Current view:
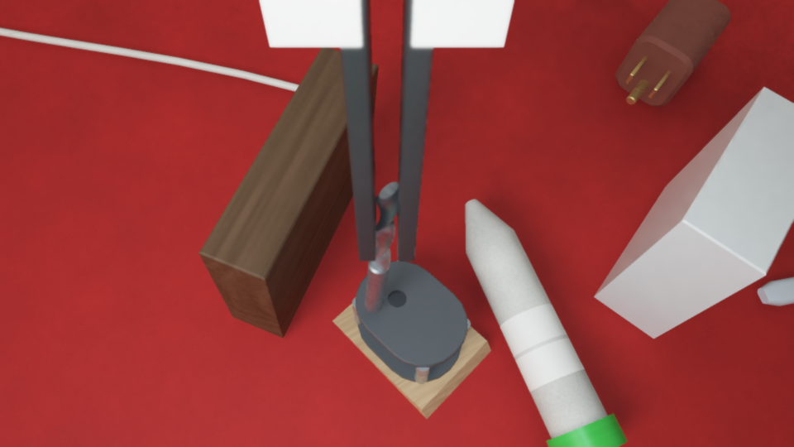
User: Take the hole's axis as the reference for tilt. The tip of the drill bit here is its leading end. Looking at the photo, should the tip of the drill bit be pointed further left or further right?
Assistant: It should be pointed further right.

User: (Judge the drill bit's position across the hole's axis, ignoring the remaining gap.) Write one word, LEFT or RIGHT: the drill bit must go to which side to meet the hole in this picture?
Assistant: RIGHT

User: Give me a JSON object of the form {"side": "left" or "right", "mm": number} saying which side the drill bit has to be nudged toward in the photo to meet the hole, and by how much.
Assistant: {"side": "right", "mm": 9}

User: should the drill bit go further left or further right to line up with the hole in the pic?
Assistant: further right

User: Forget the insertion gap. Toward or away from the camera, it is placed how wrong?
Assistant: Too much toward the camera
